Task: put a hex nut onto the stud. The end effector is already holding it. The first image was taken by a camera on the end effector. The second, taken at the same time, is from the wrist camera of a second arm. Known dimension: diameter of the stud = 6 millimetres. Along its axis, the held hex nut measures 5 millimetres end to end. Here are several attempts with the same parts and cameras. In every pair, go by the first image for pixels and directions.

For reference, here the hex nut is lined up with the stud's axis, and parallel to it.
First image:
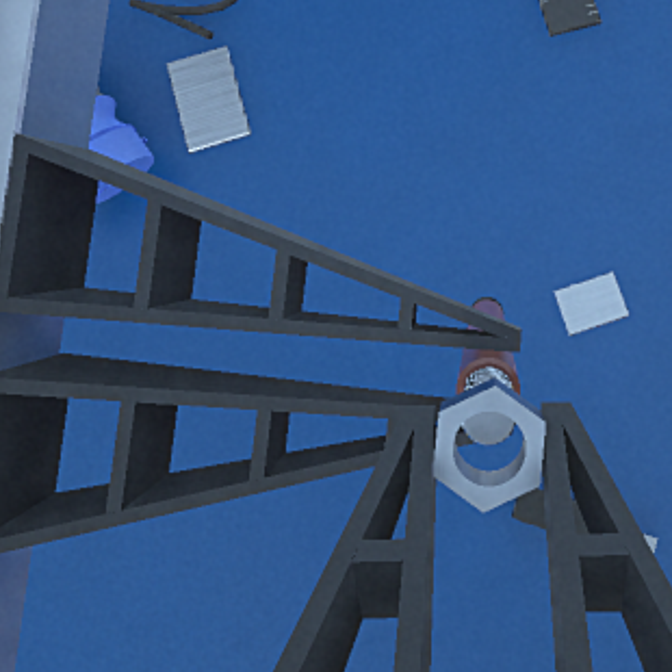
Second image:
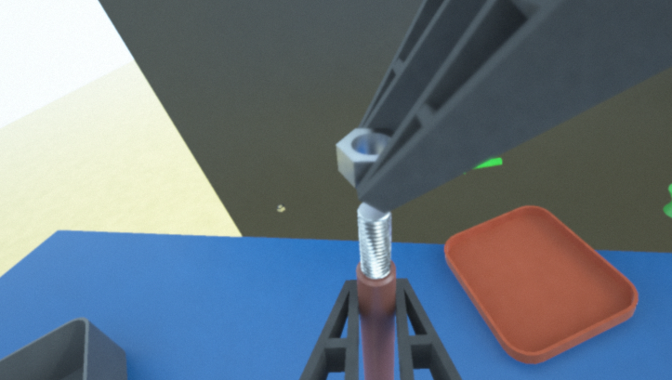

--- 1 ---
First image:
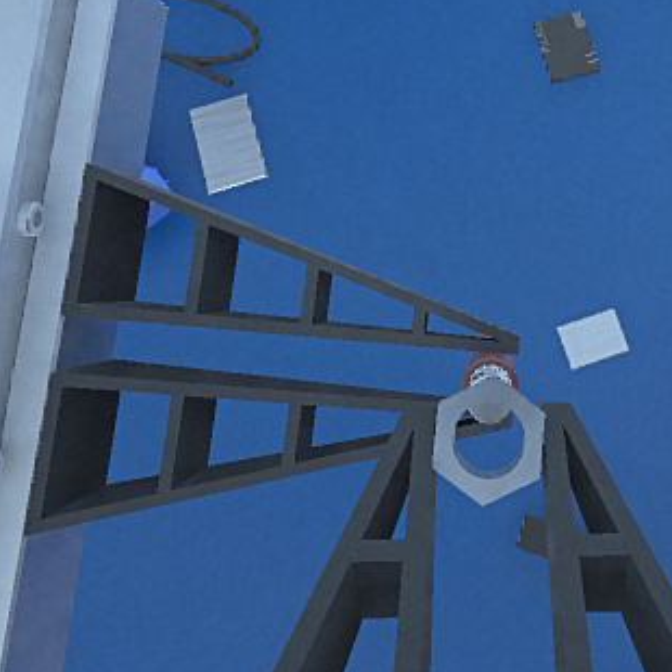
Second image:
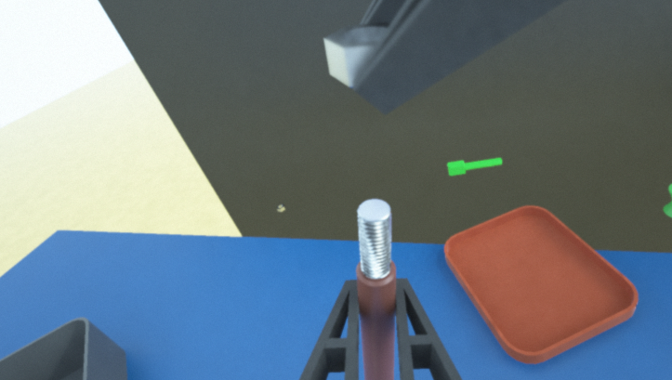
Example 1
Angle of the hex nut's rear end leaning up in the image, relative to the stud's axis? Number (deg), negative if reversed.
4.1
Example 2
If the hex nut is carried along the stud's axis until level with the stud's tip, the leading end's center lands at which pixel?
(490,400)

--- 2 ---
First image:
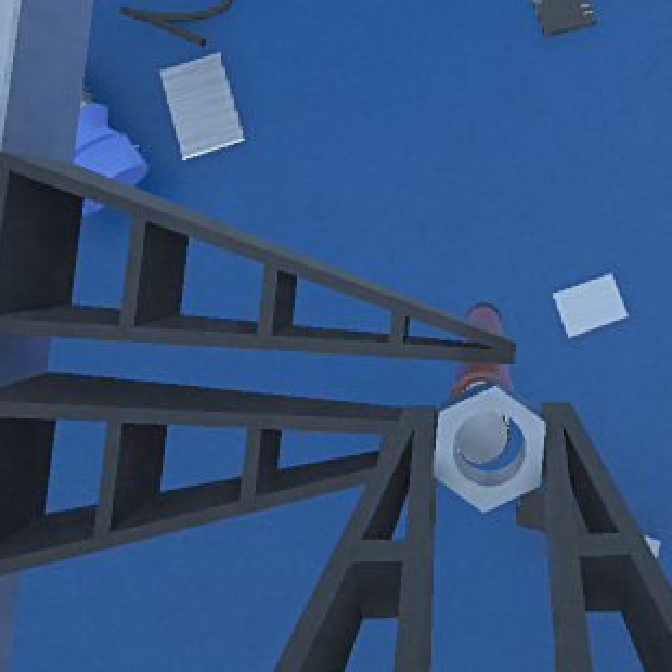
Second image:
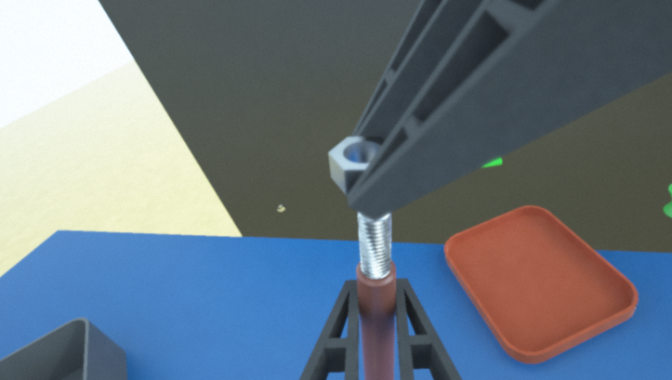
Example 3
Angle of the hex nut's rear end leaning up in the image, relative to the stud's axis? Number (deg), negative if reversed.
0.0
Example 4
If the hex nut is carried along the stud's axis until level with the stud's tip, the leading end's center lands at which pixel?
(488,421)

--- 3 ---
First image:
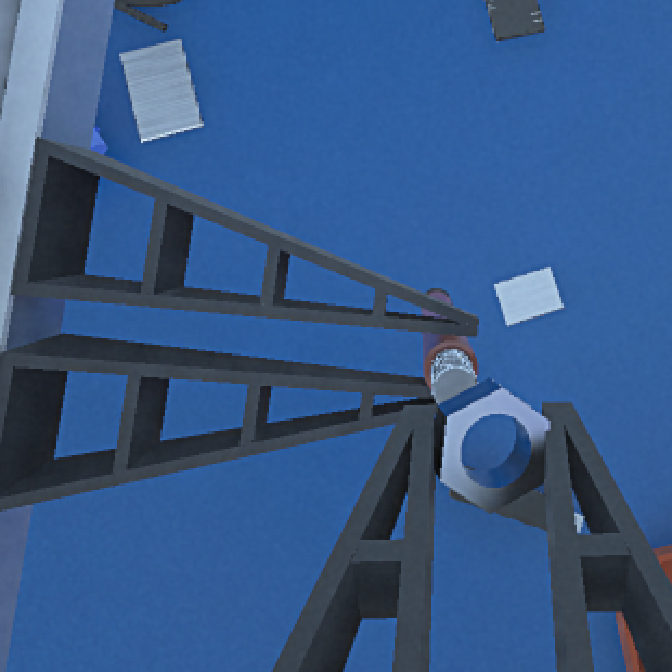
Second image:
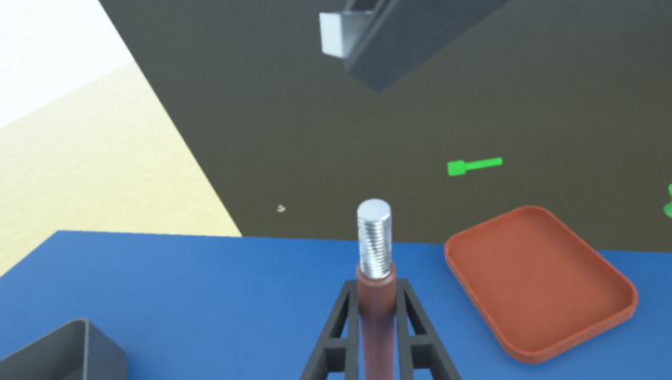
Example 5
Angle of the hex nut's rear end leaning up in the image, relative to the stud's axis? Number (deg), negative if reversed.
-1.2
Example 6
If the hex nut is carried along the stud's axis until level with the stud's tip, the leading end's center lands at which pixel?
(467,384)

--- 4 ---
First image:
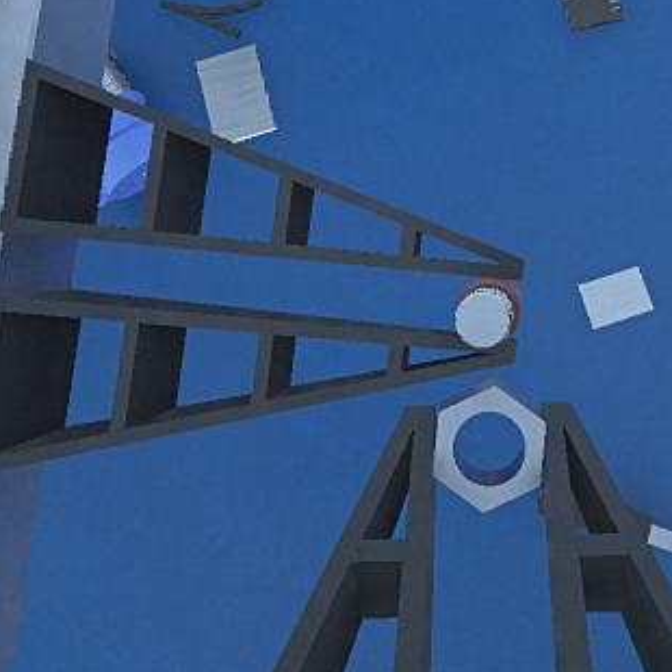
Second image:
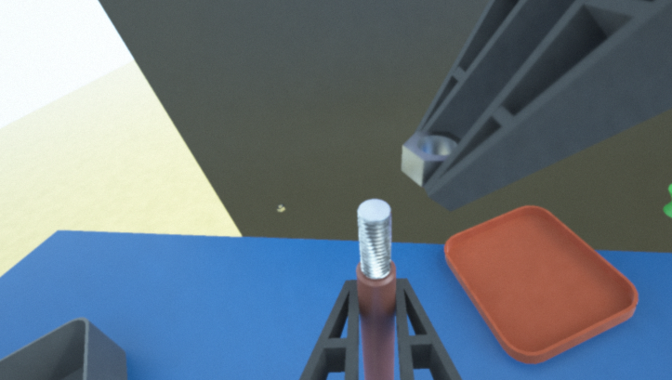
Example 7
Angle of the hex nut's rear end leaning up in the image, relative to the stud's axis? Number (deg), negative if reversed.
-1.7
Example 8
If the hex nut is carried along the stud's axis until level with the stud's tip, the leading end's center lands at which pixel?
(491,423)

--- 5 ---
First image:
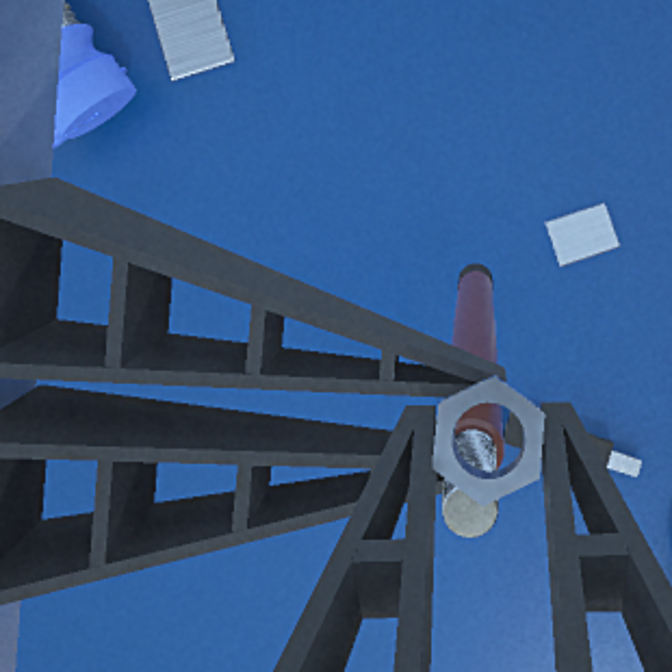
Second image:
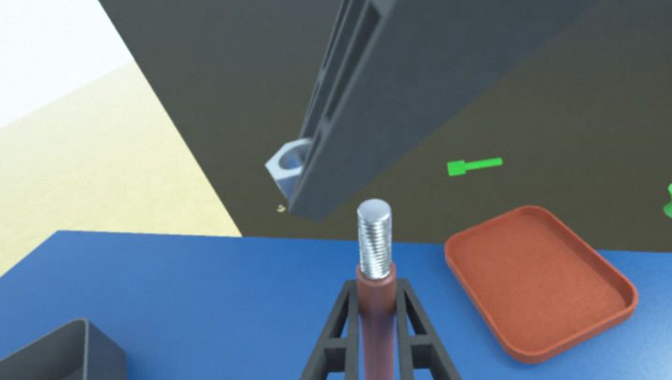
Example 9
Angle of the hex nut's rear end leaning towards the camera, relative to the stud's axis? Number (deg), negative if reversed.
15.4
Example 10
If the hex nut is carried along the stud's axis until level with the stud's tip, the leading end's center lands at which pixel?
(488,412)
